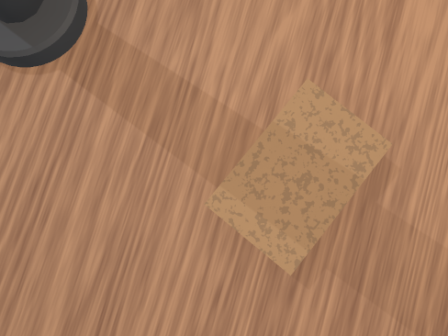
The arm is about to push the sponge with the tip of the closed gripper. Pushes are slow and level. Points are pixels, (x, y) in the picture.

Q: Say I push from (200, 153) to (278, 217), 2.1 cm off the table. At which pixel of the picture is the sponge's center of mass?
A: (294, 176)

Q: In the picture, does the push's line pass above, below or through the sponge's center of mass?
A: Below it

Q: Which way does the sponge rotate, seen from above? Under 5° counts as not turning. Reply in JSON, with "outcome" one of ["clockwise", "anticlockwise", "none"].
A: {"outcome": "anticlockwise"}
